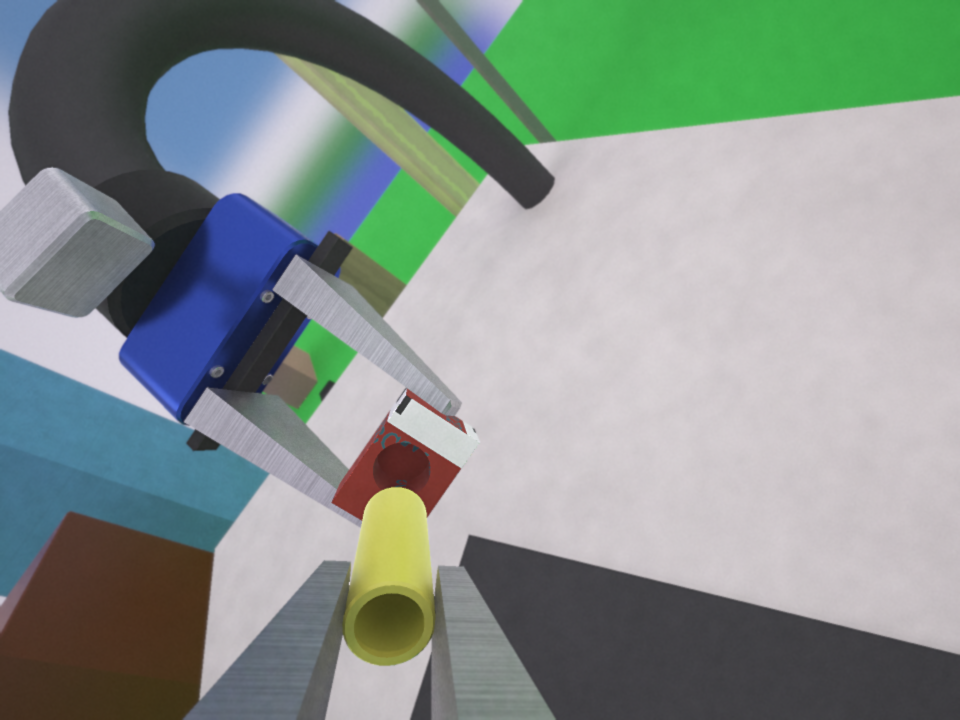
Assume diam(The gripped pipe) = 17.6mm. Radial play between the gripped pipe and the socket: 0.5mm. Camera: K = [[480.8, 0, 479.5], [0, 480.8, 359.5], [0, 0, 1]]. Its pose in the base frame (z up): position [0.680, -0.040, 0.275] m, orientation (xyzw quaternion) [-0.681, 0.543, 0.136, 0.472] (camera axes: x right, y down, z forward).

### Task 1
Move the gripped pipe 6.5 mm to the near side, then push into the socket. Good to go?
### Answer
Yes. It's already straight, so go ahead.
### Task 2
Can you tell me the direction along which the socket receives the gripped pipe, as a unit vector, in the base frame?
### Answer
[0.39, 0.85, -0.37]
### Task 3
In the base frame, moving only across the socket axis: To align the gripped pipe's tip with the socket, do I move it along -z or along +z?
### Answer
+z
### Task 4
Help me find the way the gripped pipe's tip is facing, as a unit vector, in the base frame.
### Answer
[0.38, 0.86, -0.34]
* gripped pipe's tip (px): (395, 517)
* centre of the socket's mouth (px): (401, 470)
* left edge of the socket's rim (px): (372, 467)
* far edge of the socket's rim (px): (398, 497)
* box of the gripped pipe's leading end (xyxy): [363, 487, 426, 545]
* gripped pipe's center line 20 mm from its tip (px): (393, 553)
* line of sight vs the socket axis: 20.1 deg
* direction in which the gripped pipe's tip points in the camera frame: [-0.15, -0.13, 0.98]
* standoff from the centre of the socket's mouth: 20.0 mm
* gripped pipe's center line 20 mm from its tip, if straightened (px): (390, 553)
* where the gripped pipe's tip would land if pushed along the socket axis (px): (398, 489)
